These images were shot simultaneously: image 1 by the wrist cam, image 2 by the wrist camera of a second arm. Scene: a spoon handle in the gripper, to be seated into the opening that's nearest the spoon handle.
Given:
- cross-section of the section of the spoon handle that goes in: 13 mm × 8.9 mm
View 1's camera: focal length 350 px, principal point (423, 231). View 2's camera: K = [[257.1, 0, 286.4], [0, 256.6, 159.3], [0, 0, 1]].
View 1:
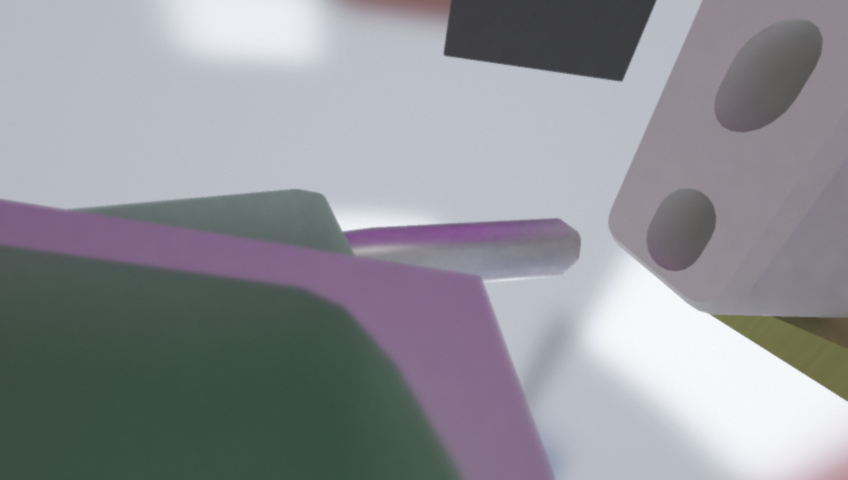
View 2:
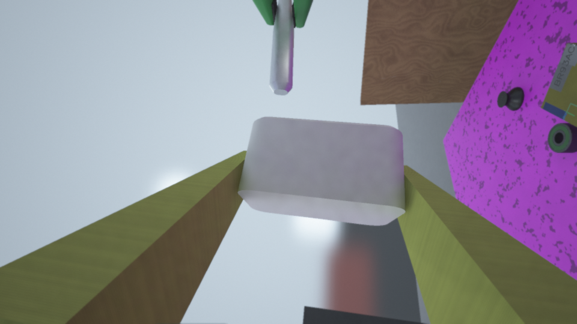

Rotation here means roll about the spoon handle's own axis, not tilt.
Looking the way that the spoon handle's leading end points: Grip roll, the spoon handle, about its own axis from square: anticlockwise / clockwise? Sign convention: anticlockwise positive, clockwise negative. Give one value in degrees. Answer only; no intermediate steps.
14
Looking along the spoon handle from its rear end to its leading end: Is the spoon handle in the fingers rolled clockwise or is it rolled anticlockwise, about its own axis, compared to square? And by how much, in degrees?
14° anticlockwise
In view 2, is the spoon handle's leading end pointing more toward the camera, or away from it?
toward
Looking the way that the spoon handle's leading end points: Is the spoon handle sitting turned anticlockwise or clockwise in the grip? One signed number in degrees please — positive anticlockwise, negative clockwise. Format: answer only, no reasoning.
14
